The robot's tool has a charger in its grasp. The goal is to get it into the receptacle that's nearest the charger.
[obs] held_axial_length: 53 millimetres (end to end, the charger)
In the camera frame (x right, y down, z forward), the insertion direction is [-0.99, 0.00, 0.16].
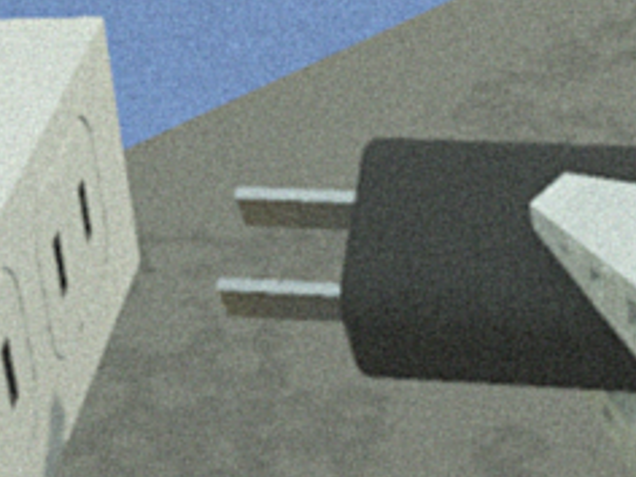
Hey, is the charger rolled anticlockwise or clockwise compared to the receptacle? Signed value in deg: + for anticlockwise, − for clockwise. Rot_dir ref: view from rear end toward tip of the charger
+28

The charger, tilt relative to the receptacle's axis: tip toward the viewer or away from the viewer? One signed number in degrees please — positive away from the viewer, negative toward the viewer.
+3

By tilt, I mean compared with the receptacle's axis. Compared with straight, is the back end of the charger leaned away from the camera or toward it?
Toward the camera

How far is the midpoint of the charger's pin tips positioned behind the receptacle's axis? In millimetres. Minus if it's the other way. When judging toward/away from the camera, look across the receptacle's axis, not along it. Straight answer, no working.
-0.2

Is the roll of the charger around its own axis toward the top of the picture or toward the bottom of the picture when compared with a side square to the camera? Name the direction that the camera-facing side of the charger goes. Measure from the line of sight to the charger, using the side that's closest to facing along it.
Up

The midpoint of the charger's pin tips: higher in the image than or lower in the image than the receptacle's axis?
Lower

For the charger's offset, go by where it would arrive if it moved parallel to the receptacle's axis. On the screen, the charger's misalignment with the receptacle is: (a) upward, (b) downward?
(b) downward

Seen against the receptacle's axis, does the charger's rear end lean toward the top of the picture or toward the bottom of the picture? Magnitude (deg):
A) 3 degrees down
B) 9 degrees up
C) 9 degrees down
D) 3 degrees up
A

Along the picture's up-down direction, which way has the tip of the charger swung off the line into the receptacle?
Upward
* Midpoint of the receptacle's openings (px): (72, 237)
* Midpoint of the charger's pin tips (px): (230, 251)
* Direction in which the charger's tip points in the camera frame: [-0.98, -0.05, 0.21]
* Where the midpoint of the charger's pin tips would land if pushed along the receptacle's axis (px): (72, 251)
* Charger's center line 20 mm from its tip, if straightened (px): (397, 250)
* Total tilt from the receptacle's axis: 4 degrees
